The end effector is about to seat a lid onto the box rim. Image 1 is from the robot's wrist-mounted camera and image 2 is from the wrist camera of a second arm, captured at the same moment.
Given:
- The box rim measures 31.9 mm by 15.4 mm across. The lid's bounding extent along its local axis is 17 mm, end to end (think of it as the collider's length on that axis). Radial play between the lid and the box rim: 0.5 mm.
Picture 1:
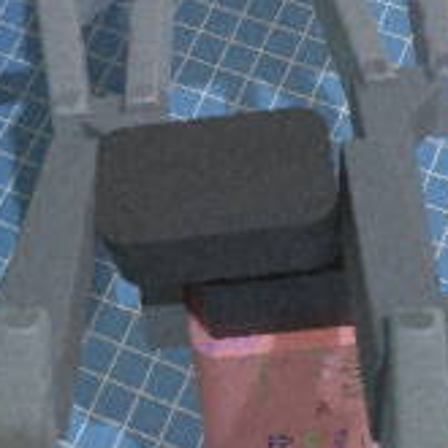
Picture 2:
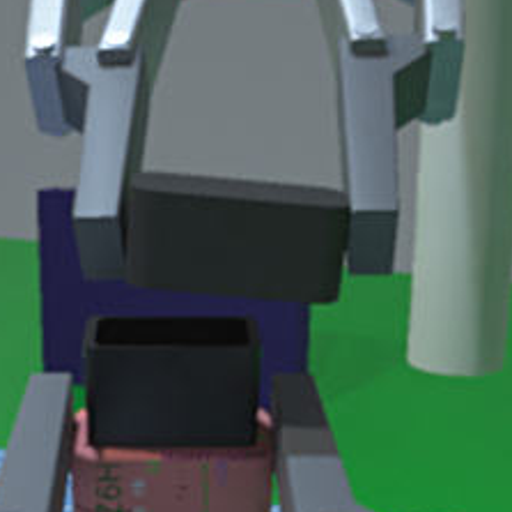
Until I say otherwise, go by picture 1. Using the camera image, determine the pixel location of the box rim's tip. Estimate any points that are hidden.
[287, 240]
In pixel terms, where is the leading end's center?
[225, 221]
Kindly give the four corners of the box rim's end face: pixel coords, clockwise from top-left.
[193, 212], [371, 194], [385, 268], [200, 287]
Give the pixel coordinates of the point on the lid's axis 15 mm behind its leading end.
[214, 178]
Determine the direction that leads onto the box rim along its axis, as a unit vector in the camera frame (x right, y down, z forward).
[0.04, 0.57, 0.82]
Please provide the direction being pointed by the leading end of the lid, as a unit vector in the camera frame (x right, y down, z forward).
[0.12, 0.48, 0.87]
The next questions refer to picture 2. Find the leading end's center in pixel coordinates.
[230, 282]
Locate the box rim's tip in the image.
[172, 331]
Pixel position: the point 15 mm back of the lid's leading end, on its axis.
[239, 198]
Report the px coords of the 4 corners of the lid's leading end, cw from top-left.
[130, 259], [328, 277], [342, 307], [121, 287]
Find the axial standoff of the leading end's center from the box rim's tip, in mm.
9.2 mm
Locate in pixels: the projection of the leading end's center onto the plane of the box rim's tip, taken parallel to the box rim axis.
[229, 329]
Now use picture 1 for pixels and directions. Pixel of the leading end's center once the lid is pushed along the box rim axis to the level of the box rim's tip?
[228, 249]
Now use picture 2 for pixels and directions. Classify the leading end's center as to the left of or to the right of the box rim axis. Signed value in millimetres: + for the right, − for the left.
+10.5
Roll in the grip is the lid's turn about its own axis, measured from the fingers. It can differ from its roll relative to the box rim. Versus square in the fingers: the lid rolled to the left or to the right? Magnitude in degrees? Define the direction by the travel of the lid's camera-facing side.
right, 4 degrees
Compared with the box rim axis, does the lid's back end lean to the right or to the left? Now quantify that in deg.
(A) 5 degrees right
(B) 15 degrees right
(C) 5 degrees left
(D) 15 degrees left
A
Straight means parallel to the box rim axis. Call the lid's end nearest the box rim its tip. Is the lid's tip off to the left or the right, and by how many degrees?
The left, 5°
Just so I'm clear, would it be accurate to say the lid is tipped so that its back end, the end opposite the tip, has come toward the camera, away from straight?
No
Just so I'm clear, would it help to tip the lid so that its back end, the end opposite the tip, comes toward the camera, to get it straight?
Yes
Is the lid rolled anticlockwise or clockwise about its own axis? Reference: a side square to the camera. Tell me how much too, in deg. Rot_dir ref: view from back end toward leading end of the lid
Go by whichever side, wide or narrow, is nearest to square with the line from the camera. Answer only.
anticlockwise, 3 degrees
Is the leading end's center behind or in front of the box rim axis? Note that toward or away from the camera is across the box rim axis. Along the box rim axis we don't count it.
behind
